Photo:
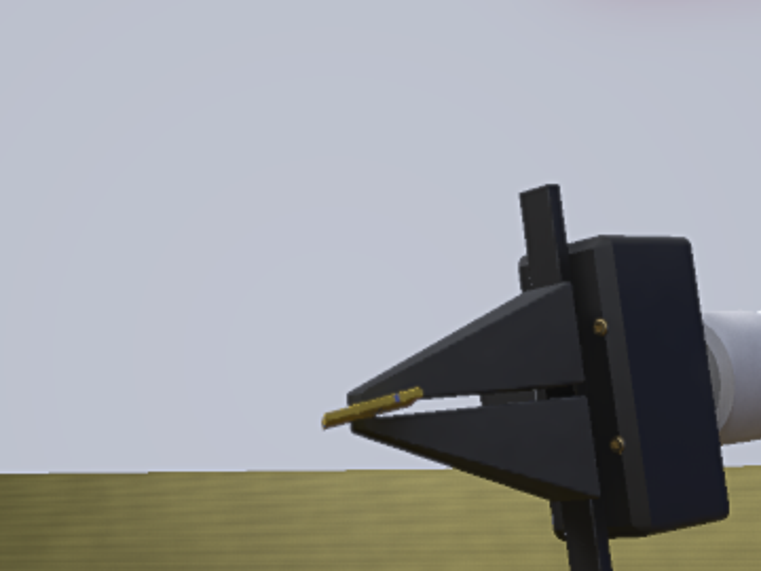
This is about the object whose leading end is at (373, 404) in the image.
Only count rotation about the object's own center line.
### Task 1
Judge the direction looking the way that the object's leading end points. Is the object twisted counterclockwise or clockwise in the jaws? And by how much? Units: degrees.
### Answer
8.1° clockwise
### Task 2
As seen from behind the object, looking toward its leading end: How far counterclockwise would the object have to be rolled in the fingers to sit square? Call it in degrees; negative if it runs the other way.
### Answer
8.1
